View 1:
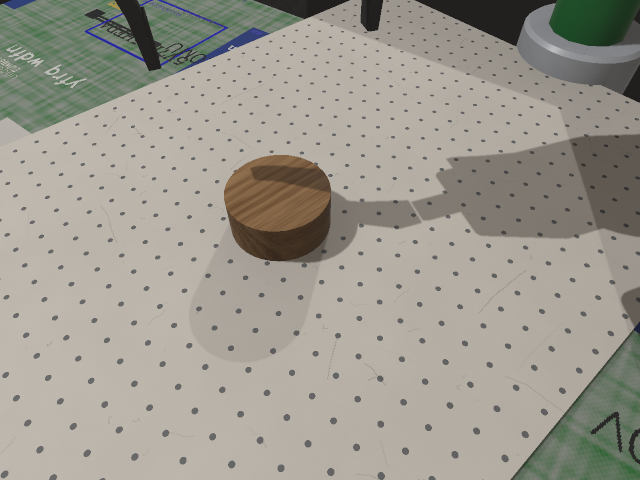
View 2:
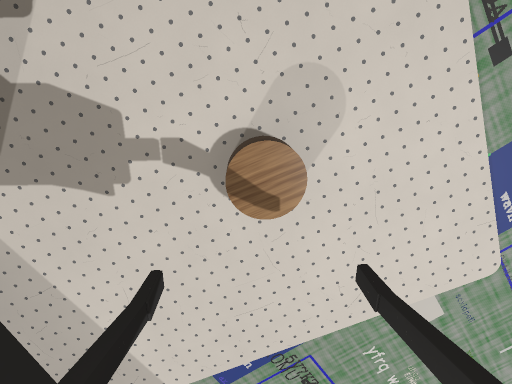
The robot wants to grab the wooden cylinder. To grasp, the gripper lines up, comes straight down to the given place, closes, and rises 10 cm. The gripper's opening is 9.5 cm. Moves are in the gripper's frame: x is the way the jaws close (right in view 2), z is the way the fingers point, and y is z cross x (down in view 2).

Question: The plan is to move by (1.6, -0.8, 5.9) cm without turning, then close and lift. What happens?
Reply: The fingers miss it, and close on air.

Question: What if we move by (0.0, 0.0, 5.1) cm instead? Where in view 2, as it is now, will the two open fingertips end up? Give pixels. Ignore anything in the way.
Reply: (183, 231) and (326, 228)

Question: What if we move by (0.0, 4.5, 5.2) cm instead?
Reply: (188, 288) and (320, 283)
